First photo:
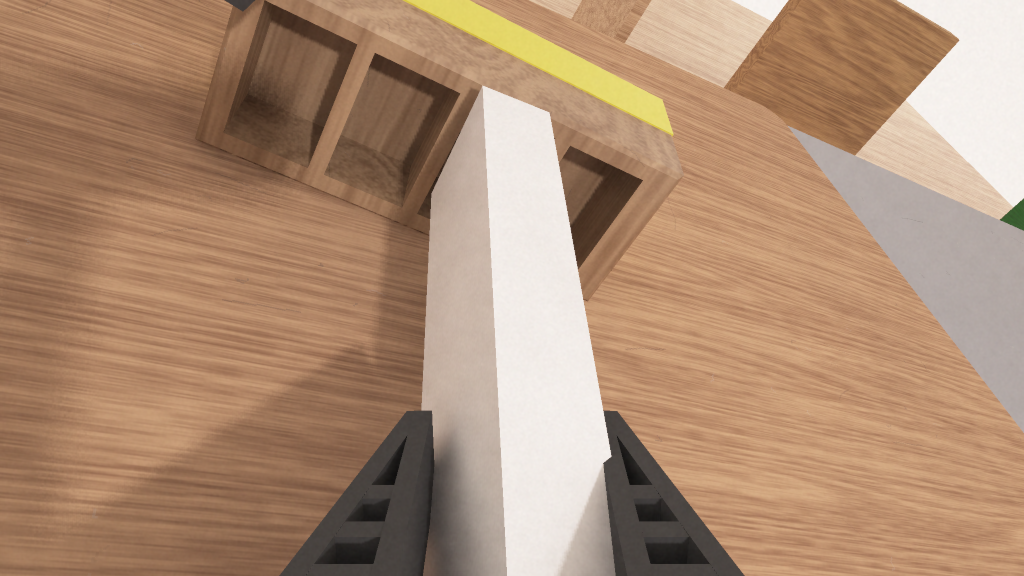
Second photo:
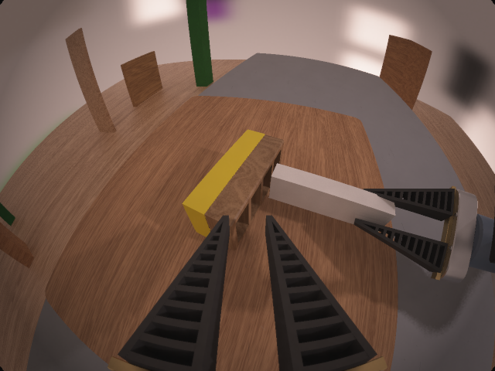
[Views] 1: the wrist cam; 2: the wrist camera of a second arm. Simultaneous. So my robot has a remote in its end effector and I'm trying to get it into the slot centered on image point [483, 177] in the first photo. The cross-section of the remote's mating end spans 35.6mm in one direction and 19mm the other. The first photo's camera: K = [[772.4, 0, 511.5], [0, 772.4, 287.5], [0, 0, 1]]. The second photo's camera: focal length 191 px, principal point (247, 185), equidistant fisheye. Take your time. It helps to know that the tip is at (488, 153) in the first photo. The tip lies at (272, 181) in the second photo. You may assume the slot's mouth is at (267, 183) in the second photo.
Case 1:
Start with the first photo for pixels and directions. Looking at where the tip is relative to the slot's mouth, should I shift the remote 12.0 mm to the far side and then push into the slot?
Not yet. Swing the remote's rear end 4° left, pivoting on its tip. Roll it 2° clockwise, as seen from its rear end. Then make that move, and guide it straight in.
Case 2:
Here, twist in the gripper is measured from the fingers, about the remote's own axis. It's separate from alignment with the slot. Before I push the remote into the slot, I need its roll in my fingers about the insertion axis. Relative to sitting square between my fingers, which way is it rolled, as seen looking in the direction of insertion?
Clockwise
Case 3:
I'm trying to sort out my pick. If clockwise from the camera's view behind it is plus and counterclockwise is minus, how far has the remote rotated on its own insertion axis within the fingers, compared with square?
25°
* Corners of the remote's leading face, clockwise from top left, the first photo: (482, 85), (549, 111), (493, 214), (431, 193)
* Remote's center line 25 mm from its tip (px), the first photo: (491, 207)
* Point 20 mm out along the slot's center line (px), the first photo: (480, 216)
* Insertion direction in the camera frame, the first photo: [0.01, -0.63, 0.77]
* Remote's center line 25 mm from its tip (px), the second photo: (295, 188)
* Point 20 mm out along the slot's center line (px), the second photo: (283, 189)
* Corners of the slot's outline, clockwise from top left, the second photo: (272, 163), (269, 187), (261, 202), (263, 178)
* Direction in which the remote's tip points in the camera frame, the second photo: [-0.92, -0.29, 0.26]
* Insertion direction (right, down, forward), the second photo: [-0.89, -0.33, 0.30]
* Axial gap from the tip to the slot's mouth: 7.4 mm
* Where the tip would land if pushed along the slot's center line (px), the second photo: (266, 178)
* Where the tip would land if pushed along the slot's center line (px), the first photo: (489, 140)
